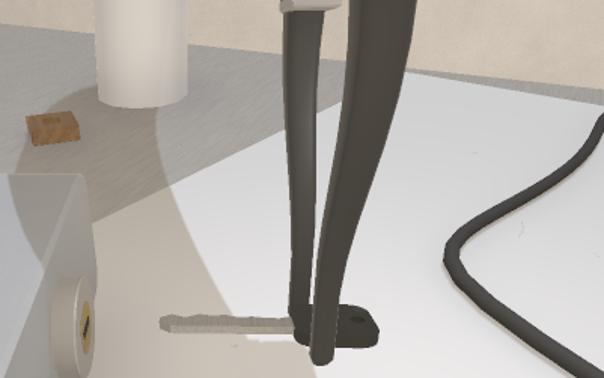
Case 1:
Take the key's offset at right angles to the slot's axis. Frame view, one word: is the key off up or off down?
up
